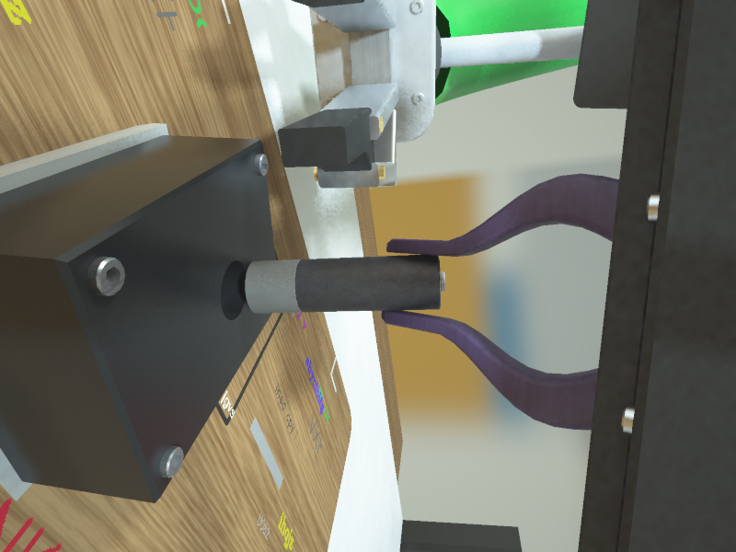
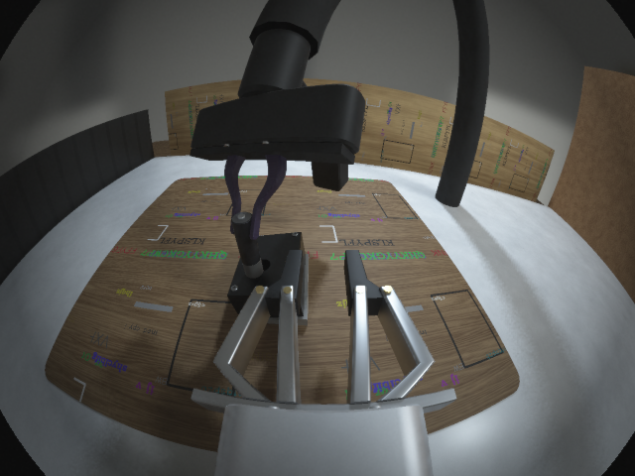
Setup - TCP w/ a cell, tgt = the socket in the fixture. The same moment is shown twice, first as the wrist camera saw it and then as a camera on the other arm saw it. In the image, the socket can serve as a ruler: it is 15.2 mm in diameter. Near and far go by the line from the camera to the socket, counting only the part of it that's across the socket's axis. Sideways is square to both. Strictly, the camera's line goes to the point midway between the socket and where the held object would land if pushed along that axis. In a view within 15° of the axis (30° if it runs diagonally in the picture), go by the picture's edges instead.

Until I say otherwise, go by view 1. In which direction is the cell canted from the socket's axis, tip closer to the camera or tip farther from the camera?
farther

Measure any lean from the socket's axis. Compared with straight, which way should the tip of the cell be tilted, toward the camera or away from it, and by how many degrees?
Toward the camera, 2°

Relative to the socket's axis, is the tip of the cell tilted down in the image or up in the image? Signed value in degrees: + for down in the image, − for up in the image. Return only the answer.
7

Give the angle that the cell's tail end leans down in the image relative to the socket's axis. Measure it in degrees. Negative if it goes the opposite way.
-7

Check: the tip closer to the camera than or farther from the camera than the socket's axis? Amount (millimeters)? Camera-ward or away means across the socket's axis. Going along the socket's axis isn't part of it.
farther, 9.1 mm

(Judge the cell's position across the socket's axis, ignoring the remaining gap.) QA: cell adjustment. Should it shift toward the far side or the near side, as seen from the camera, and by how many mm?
Near side, 9.1 mm

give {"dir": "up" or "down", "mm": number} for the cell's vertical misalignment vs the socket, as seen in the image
{"dir": "up", "mm": 1.3}

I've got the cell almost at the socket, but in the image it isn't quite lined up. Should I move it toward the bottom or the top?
bottom
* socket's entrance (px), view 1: (234, 290)
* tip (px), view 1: (254, 287)
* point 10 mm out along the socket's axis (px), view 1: (272, 293)
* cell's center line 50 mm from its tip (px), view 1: (439, 281)
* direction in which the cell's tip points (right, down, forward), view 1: [-0.99, 0.03, 0.15]
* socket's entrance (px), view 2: (261, 265)
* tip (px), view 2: (254, 271)
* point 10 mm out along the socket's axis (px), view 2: (258, 256)
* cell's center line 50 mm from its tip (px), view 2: (241, 217)
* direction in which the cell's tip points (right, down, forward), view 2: [-0.03, 0.79, 0.61]
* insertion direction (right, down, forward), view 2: [0.08, 0.81, 0.58]
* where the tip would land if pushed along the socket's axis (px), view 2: (254, 273)
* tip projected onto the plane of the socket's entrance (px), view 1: (249, 286)
